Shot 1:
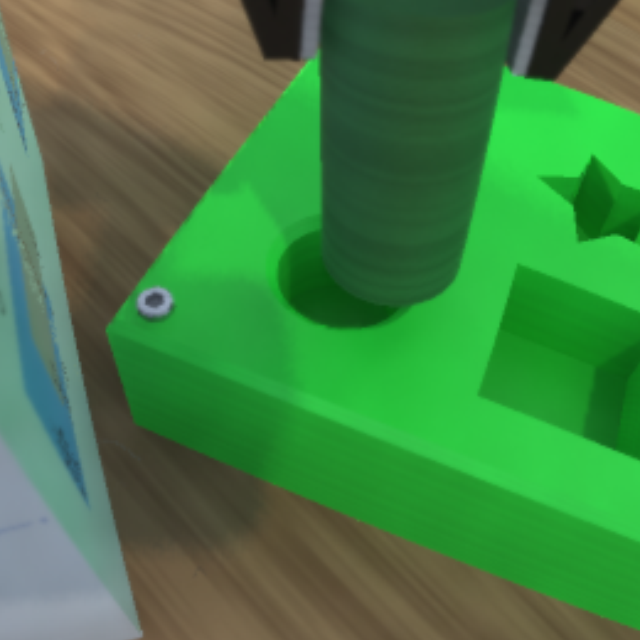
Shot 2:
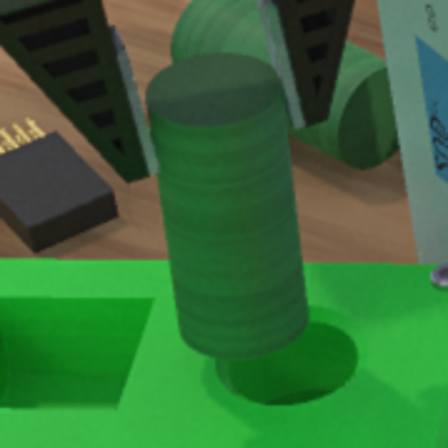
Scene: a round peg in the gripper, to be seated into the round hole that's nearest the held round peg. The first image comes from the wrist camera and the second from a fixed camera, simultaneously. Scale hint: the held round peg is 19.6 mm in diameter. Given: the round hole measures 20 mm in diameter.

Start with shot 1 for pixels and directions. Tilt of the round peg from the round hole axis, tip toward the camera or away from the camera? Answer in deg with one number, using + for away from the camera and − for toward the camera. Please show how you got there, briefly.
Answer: If it were straight, the round peg would be seen about 44° from end-on
It's seen about 41° from end-on
Its back end leans 44 - 41 = 3° toward the camera, so its tip points away from the camera
Answer: 3

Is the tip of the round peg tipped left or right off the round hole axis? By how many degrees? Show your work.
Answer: Tip at [391, 248]
30 mm back along its center line: [410, 69]
If it were straight, that would be at [424, 63]
The difference has a component of 13.4 px left
At about 9.27 px/mm, that's 13.4 / 9.27 = 1.4 mm
Its back end leans asin(1.4 / 30) = 3° that way, so its tip points right
Answer: Right, 3°

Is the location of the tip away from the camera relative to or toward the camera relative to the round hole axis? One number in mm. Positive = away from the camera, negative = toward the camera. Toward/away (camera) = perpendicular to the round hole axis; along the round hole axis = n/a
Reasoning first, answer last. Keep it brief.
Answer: Shot 1: tip at [391, 248], round hole at [344, 267]
Shot 2: tip at [244, 320], round hole at [292, 354]
Let g be the gap along the axis, d the offset away from shot 1's camera, and s the offset to the right in shot 1
s ≈ 6.2 mm
In shot 1 it looks 3.5 mm out along the axis: 0.67 g + 0.74 d - 0.03 s = 3.5
In shot 2 it looks 6.5 mm out along the axis: 0.76 g - 0.64 d + 0.06 s = 6.5
Solving: g = 7.0 mm, d = -1.3 mm
Answer: -1.3

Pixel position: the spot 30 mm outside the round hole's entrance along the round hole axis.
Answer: [364, 98]

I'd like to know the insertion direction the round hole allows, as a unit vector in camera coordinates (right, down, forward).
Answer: [0.05, 0.55, 0.83]

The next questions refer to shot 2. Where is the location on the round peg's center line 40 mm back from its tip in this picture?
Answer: [215, 103]

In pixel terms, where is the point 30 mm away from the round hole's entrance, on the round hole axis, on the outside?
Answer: [262, 203]

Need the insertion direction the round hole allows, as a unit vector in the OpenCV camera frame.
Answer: [0.00, 0.77, 0.63]

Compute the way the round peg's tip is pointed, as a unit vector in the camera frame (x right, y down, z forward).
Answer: [-0.03, 0.81, 0.59]

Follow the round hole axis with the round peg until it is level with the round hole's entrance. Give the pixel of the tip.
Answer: [251, 354]

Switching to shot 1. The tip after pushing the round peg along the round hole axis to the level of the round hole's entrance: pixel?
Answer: [385, 281]
